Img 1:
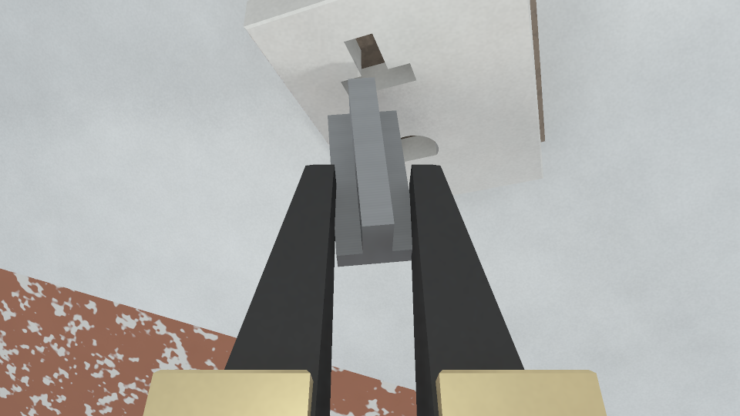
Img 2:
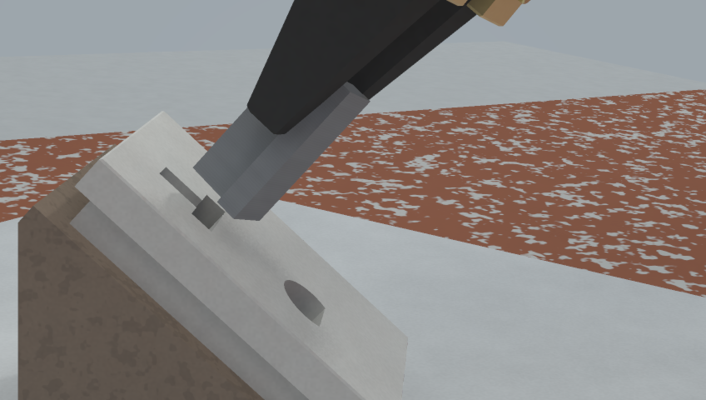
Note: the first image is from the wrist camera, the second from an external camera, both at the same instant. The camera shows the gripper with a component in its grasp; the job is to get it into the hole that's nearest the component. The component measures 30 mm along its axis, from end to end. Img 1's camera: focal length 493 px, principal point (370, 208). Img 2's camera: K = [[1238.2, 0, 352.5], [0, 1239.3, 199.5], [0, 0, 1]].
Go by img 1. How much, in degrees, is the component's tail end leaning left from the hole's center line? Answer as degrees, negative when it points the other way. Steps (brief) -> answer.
Tip at (361, 104)
30 mm back along its center line: (377, 243)
If it were straight, that would be at (364, 247)
The difference has a component of 12.8 px right
At about 6.19 px/mm, that's 12.8 / 6.19 = 2.1 mm
Its tail end leans asin(2.1 / 30) = 4° that way, so its tip points left
Answer: -4
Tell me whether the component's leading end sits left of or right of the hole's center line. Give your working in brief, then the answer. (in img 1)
Tip at (361, 104), hole at (371, 65)
Gap along the axis ≈ 5.4 mm
Pushed straight in, it lands at (361, 82)
Its miss has a component of 10.0 px left
Scale that way ≈ 5.19 px/mm
Offset = 10.0 / 5.19 = 1.9 mm
Answer: Left
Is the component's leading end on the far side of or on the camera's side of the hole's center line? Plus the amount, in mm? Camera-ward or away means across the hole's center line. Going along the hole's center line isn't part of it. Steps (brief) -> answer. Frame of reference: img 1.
Img 1: tip at (361, 104), hole at (371, 65)
Img 2: tip at (222, 194), hole at (190, 196)
Let g be the gap along the axis, d the offset away from img 1's camera, and s the offset to the right in img 1
s ≈ -1.9 mm
In img 1 it looks 7.2 mm out along the axis: 0.71 g + 0.71 d + 0.01 s = 7.2
In img 2 it looks 4.1 mm out along the axis: 0.95 g - 0.1 d + 0.3 s = 4.1
Solving: g = 5.4 mm, d = 4.8 mm
Answer: 4.8 mm to the far side
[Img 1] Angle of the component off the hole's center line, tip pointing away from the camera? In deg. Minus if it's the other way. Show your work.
Tip at (361, 104)
30 mm back along its center line: (377, 243)
If it were straight, that would be at (364, 247)
The difference has a component of 3.0 px towards the camera
At about 2.57 px/mm, that's 3.0 / 2.57 = 1.2 mm
Its tail end leans asin(1.2 / 30) = 2° that way, so its tip points away from the camera
Answer: 2
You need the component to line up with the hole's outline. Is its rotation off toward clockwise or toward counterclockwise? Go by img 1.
It's off toward clockwise.
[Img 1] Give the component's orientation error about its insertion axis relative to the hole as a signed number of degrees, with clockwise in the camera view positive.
19°
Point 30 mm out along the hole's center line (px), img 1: (375, 203)
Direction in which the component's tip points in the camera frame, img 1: [-0.09, -0.85, 0.51]
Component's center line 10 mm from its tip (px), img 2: (258, 154)
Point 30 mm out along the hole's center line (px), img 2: (299, 80)
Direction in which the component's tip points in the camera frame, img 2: [-0.68, 0.72, 0.16]
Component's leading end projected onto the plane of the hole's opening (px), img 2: (202, 214)
